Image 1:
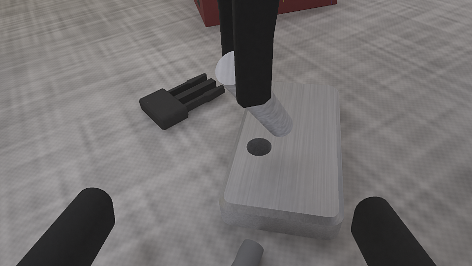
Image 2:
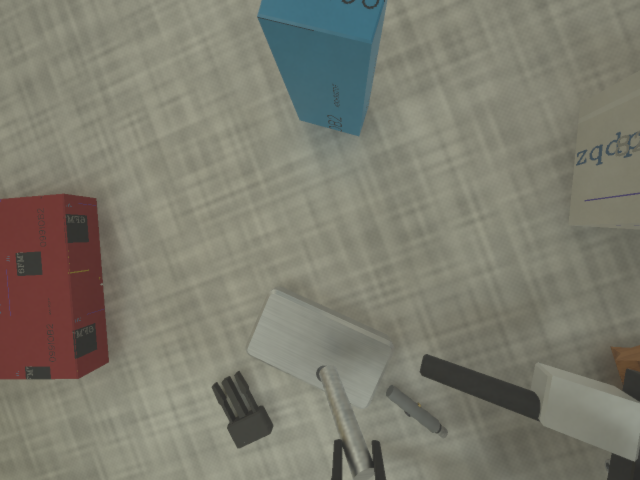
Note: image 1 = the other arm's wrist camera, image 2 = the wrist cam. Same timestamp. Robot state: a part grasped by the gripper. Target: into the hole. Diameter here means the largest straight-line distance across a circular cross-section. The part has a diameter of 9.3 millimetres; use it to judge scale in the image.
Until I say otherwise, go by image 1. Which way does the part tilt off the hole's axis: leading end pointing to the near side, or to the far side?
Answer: Far side

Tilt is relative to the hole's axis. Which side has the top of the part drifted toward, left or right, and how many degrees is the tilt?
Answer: Left, 17°

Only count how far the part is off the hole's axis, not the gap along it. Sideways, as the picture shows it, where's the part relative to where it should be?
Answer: Too far right

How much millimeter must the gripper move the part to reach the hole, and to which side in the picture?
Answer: 8.2 mm to the left
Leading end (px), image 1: (280, 124)
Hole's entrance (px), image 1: (259, 146)
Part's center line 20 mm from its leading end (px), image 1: (263, 105)
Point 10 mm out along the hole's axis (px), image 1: (258, 128)
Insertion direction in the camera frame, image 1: [0.07, 0.72, 0.69]
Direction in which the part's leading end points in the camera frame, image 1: [0.39, 0.28, 0.87]
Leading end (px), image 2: (327, 371)
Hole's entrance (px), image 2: (324, 374)
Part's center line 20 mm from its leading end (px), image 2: (341, 409)
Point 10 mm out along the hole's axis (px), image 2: (323, 384)
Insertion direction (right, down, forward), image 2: [0.10, -0.03, 0.99]
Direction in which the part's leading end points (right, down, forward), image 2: [-0.28, -0.44, 0.85]
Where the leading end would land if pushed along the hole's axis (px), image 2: (329, 360)
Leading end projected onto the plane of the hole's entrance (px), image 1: (279, 147)
